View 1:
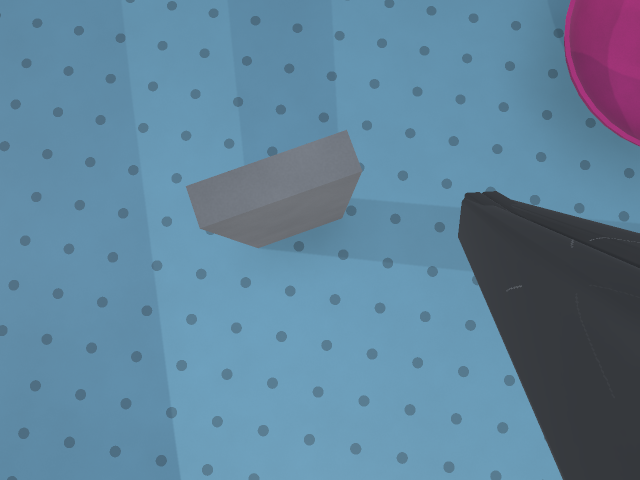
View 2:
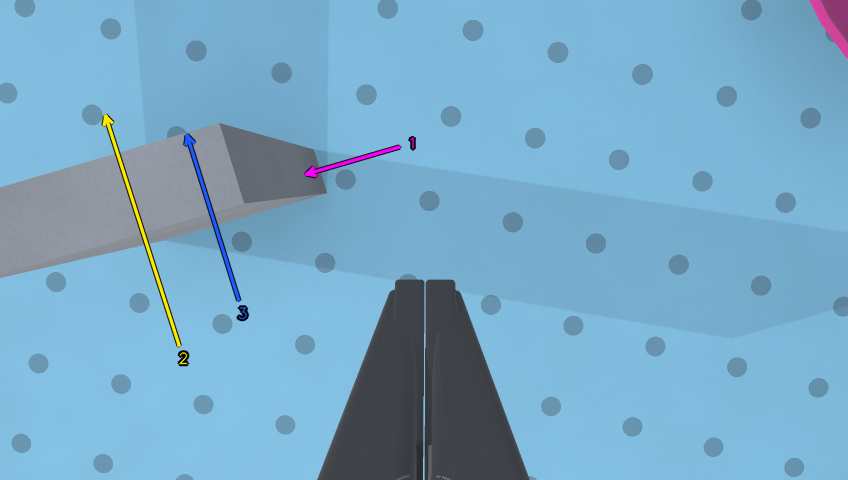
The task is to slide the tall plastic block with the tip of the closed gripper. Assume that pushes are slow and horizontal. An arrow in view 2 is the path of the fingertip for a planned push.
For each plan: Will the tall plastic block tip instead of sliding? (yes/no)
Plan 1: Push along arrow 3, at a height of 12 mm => no
